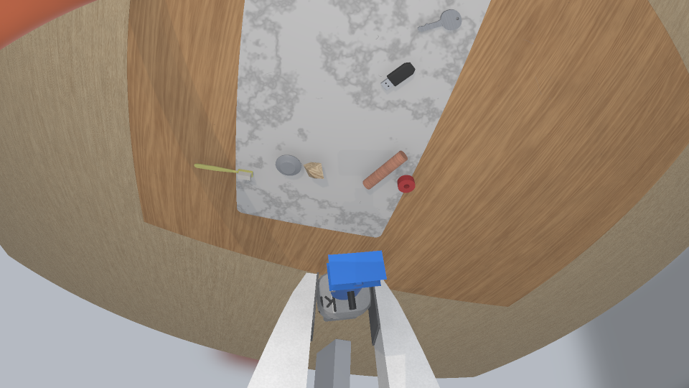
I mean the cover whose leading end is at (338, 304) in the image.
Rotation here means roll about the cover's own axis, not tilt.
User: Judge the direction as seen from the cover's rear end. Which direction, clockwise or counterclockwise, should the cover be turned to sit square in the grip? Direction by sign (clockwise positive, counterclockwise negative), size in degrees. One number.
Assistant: 11
